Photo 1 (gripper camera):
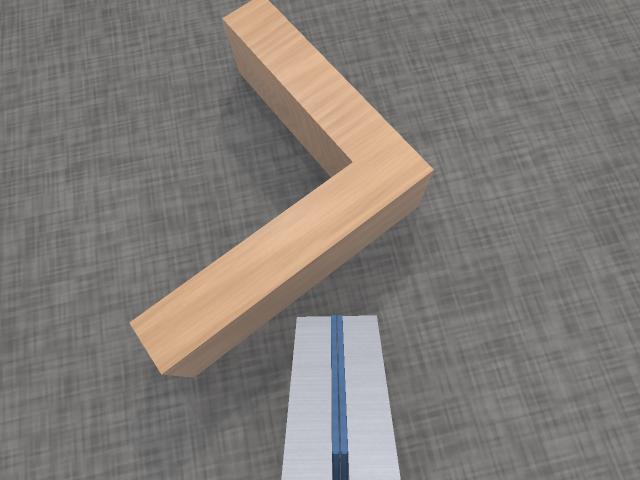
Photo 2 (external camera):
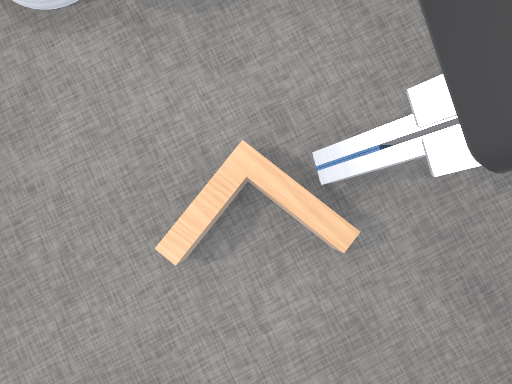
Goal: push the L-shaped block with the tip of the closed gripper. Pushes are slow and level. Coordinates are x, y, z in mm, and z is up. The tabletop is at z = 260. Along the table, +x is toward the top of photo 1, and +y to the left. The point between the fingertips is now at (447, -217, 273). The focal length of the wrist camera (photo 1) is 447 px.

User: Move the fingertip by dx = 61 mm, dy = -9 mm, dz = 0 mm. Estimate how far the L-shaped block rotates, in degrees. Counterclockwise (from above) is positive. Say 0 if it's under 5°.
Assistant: 12
